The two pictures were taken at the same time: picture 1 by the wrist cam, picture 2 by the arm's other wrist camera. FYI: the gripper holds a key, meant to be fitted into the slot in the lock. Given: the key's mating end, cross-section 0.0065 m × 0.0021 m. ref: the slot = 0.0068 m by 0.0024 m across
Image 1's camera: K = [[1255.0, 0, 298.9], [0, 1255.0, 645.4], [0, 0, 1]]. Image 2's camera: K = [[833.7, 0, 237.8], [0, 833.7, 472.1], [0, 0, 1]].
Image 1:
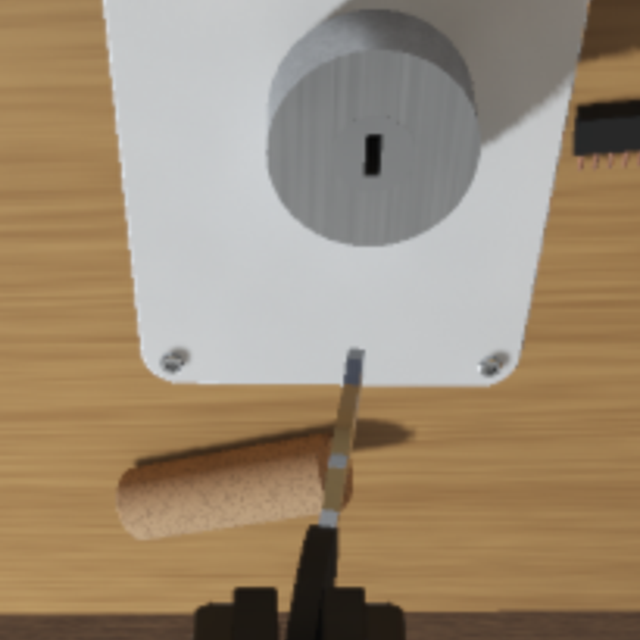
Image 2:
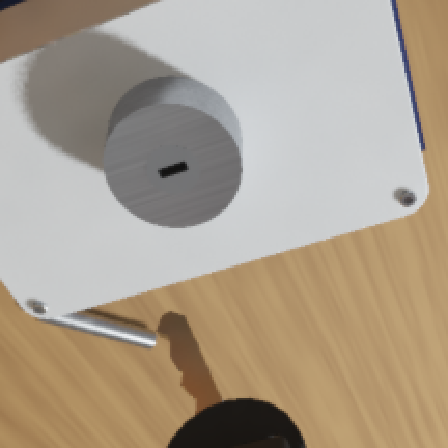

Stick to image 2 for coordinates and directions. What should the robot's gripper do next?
Swing the key's back end 20° left, pivoting on its tip. Shift the key 1.4 mm left and 3.3 mm towards the camera. Then push it straight in.
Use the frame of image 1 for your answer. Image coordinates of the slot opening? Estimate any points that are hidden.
(373, 155)
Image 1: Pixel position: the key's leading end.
(357, 353)
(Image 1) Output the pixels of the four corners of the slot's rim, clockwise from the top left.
(366, 133), (382, 133), (379, 175), (363, 175)
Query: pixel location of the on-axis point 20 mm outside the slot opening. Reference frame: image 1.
(378, 235)
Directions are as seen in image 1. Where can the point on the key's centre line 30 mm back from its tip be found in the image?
(321, 568)
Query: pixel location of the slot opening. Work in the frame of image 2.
(172, 169)
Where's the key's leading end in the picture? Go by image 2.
(168, 316)
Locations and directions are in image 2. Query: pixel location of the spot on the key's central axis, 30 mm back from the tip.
(215, 429)
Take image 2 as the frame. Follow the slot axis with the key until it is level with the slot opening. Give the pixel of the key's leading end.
(178, 183)
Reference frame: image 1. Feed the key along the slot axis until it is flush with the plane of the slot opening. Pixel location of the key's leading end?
(349, 153)
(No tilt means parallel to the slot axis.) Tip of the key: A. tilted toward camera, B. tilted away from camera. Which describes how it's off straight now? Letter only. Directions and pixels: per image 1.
A
